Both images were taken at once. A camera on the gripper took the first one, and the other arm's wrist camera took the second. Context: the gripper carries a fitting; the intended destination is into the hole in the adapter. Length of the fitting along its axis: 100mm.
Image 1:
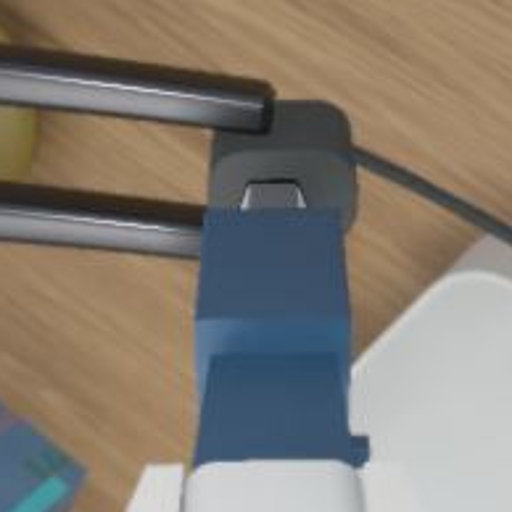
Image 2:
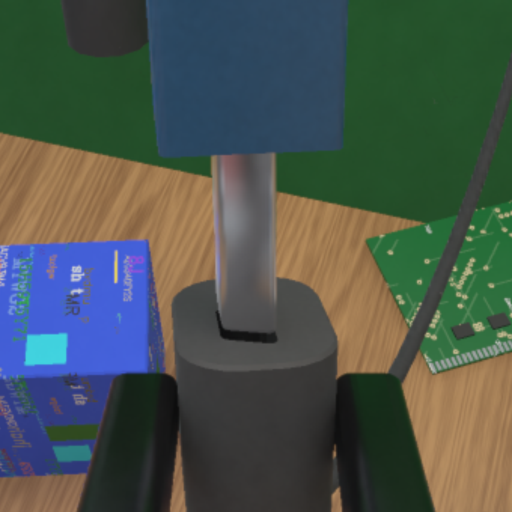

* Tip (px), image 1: [273, 198]
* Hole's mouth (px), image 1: [273, 195]
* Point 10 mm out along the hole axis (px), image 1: [273, 225]
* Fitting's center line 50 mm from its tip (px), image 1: [273, 380]
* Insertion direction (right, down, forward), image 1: [-0.08, -0.65, 0.76]
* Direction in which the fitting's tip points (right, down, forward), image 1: [-0.08, -0.65, 0.76]
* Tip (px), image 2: [244, 314]
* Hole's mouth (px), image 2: [244, 322]
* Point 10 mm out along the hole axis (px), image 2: [243, 229]
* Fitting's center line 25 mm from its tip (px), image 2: [239, 57]
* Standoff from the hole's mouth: 0.9 mm
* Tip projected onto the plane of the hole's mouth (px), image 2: [245, 322]
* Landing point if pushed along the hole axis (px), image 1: [273, 195]

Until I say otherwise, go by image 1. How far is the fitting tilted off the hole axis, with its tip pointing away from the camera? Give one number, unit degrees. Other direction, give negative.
0

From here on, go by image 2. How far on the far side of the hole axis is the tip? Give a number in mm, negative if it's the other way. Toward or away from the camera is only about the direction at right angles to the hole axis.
0.0
